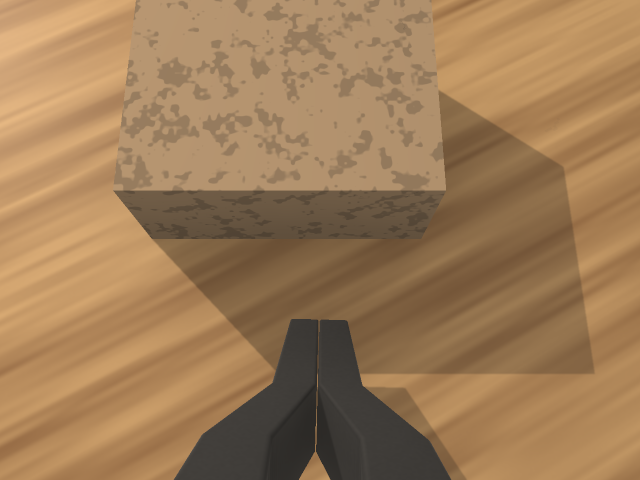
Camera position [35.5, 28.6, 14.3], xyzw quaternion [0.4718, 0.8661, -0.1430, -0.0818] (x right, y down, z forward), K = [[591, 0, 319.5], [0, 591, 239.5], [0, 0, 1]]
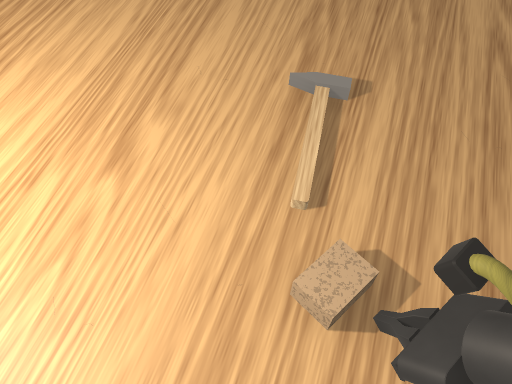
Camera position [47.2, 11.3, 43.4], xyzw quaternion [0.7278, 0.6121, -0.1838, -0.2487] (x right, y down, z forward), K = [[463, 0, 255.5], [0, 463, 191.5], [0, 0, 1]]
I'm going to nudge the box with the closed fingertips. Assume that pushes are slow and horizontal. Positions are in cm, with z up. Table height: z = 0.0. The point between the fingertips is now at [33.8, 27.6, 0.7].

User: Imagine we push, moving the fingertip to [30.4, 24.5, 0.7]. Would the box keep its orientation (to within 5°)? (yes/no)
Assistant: yes
